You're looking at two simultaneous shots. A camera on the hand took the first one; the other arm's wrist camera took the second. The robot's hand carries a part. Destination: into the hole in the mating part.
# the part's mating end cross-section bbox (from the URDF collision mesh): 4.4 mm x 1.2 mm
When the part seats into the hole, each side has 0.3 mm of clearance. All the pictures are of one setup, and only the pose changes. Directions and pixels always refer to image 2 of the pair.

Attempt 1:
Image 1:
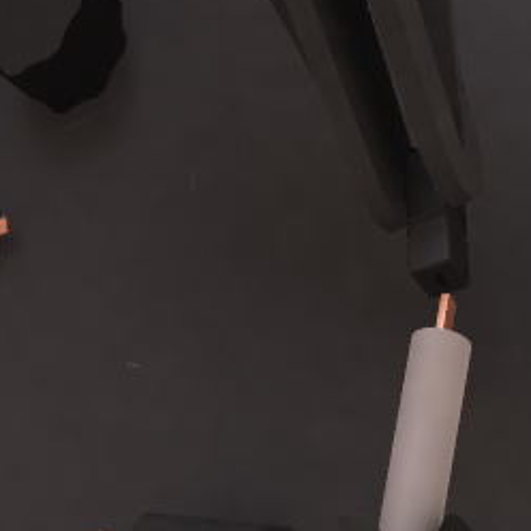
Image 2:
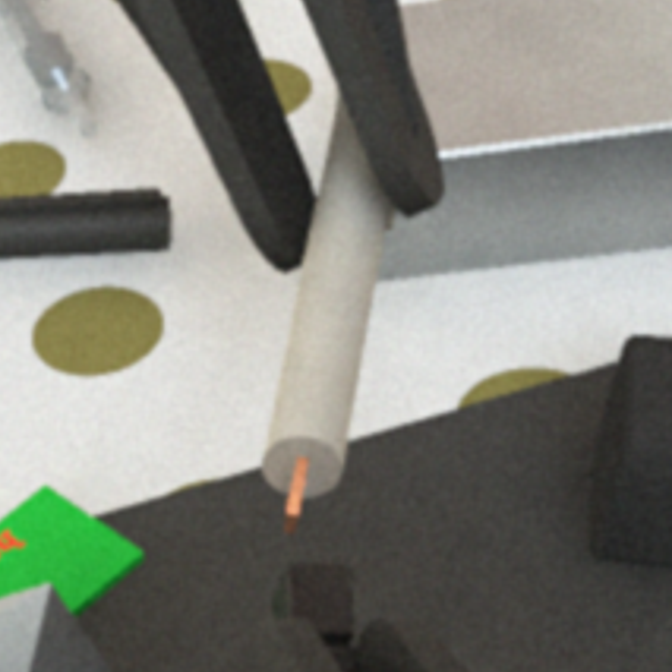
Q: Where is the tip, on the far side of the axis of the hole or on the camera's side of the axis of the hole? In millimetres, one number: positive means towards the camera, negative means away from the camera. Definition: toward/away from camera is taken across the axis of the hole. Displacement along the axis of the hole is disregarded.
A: 3.6
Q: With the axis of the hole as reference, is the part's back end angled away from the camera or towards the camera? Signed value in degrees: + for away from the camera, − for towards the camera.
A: 3
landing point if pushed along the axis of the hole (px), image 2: (292, 569)

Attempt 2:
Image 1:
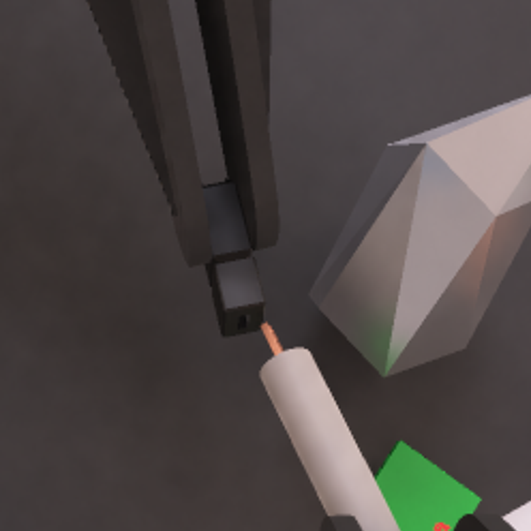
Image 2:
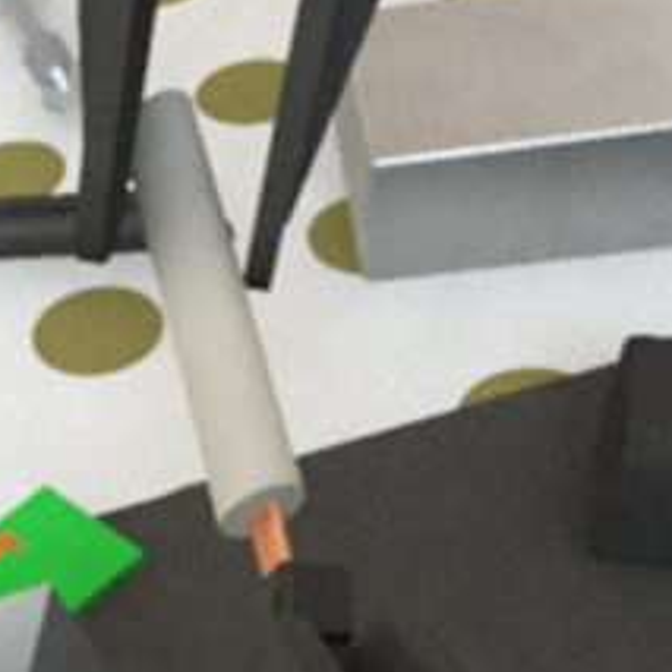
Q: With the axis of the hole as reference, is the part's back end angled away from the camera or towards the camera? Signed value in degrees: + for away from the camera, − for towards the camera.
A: -3
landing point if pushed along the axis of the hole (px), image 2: (277, 582)

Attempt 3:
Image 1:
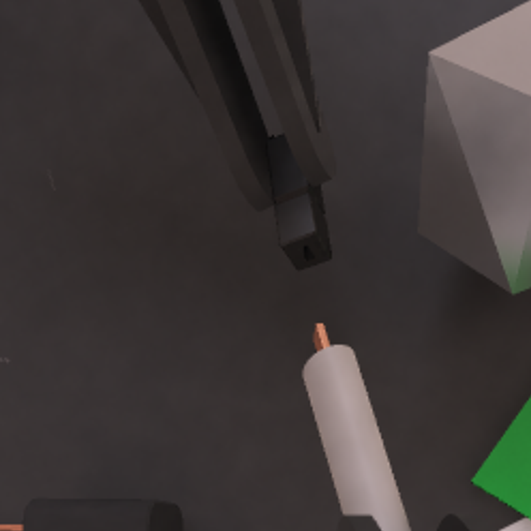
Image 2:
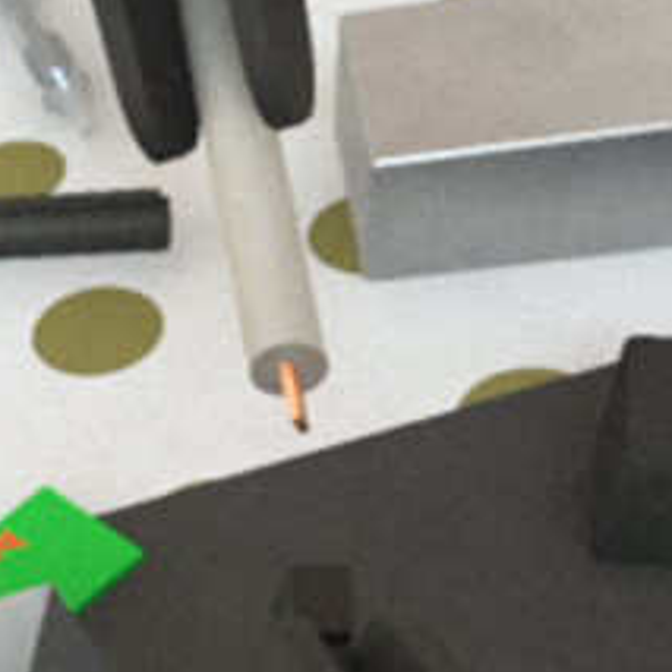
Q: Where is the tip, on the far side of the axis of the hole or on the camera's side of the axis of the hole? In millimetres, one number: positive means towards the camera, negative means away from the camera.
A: 4.0
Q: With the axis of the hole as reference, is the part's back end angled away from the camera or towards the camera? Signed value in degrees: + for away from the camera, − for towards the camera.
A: -4
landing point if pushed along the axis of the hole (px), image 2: (308, 566)

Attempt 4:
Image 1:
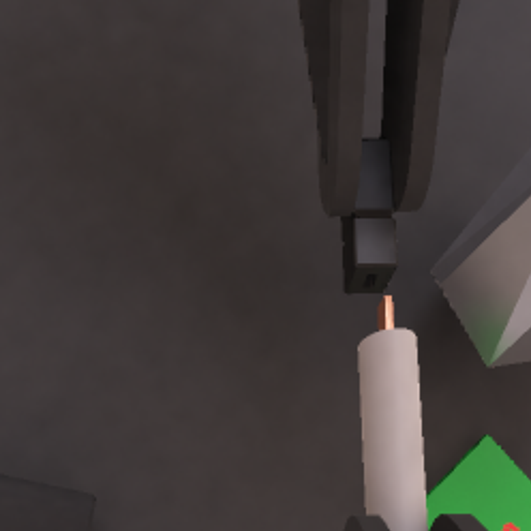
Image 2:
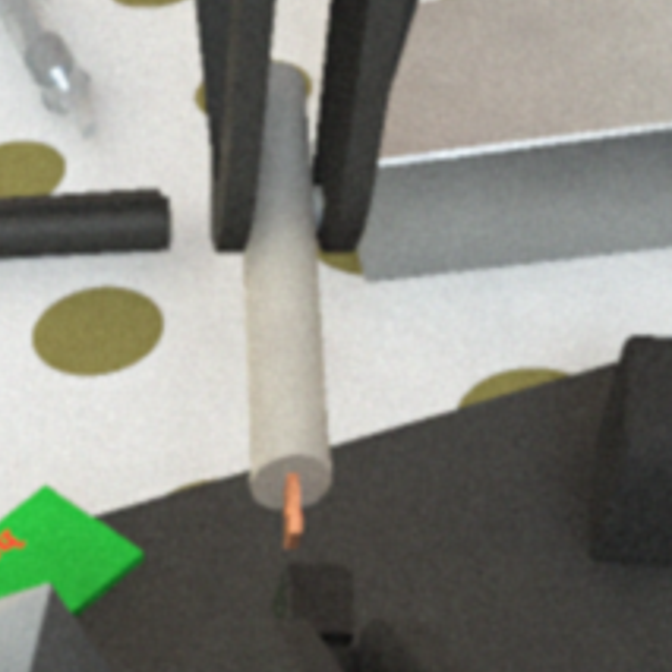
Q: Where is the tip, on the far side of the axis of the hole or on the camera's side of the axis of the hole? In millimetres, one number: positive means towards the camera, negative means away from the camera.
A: 1.8
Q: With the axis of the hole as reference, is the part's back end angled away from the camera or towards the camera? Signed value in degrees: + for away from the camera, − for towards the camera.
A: 0
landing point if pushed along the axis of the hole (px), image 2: (295, 576)
